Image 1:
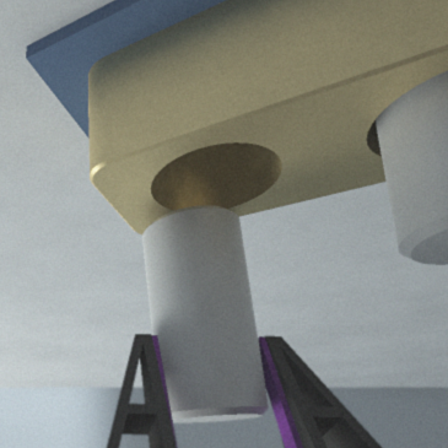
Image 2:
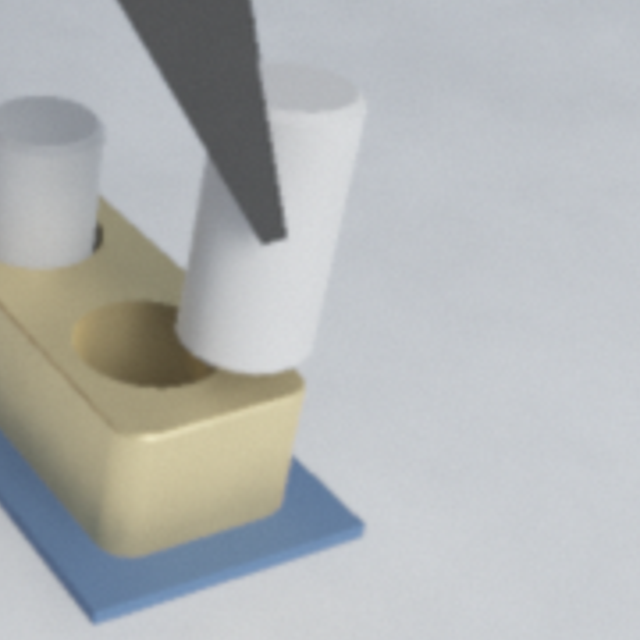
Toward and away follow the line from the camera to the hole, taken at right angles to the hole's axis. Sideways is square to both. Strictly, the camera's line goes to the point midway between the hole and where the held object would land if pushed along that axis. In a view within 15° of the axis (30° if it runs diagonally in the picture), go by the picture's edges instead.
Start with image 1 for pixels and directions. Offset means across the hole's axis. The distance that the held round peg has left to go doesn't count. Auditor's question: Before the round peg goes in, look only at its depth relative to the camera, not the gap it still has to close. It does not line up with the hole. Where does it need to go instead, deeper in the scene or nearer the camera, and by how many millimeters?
Nearer the camera, 16.0 mm
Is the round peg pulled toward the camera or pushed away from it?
pushed
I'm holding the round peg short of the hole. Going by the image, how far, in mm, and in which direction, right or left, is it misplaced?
6.6 mm, left
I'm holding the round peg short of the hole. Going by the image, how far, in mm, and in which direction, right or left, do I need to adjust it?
6.6 mm, right
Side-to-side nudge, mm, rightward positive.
6.6 mm
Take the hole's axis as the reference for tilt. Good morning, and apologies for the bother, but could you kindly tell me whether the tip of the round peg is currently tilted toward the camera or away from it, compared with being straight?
Toward
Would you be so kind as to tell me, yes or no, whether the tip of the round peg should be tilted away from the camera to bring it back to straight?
Yes
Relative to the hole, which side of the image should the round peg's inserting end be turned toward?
Right
